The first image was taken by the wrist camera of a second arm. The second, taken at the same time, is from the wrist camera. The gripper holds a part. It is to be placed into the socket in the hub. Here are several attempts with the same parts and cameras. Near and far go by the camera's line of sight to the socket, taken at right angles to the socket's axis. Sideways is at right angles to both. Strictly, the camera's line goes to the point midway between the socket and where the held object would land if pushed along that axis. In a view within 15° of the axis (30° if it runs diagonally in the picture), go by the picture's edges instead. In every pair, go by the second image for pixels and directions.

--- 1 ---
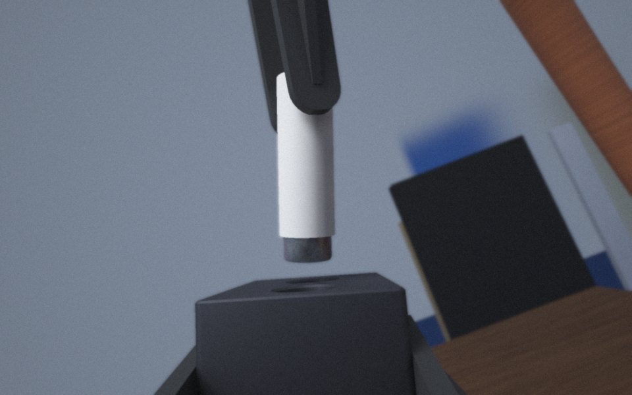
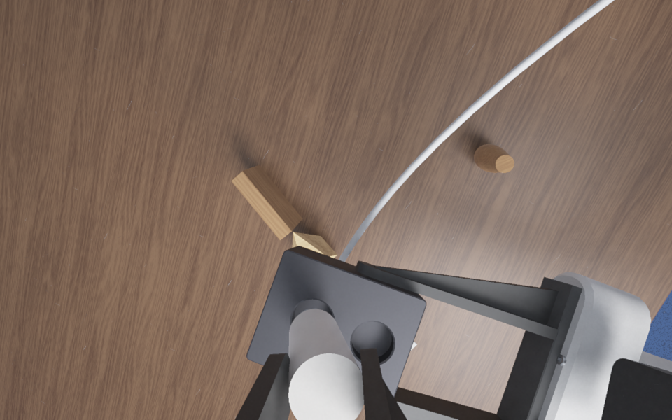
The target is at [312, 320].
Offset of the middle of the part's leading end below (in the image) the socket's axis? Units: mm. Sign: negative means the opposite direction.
1.4
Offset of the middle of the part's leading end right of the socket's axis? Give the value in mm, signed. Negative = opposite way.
0.9
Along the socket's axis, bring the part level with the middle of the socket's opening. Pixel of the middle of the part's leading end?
[314, 324]

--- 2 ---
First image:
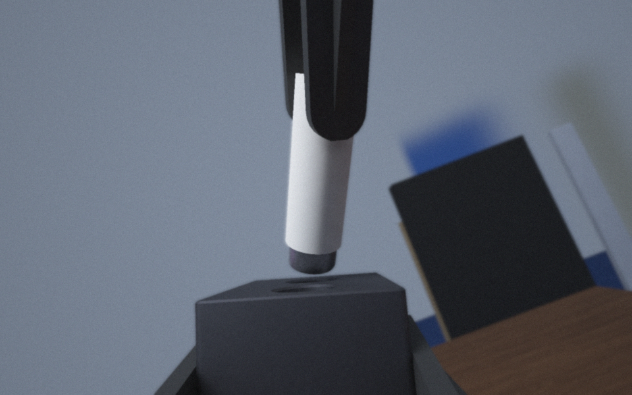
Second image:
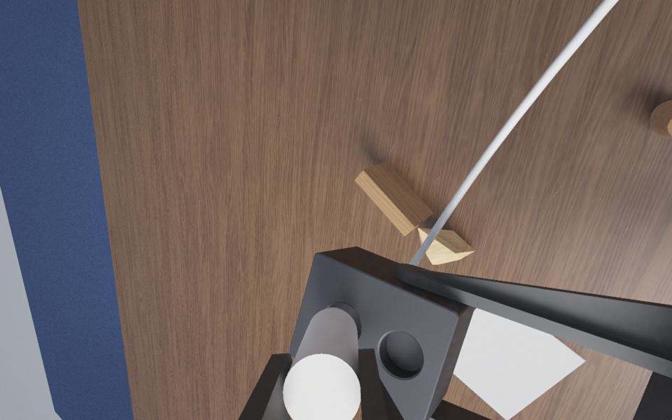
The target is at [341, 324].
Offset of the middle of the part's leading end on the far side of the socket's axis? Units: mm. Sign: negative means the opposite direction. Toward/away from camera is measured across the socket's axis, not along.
0.2
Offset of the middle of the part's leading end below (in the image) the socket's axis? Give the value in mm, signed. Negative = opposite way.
-0.3
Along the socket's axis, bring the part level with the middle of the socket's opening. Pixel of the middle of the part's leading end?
[340, 323]

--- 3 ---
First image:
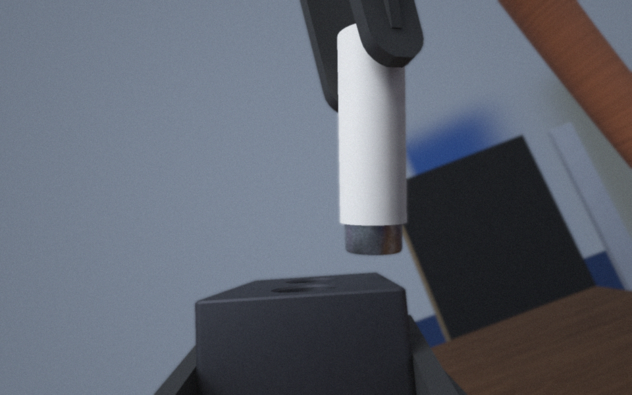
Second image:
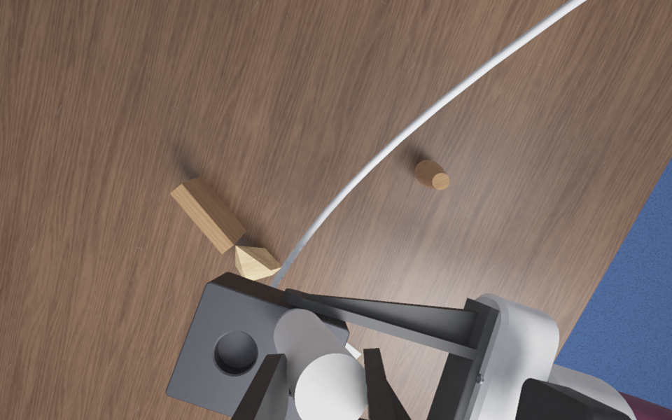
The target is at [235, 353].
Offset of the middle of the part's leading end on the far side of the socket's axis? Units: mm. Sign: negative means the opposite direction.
-20.2
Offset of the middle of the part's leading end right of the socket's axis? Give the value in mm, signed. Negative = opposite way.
19.6
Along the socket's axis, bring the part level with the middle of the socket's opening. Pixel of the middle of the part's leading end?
[296, 323]
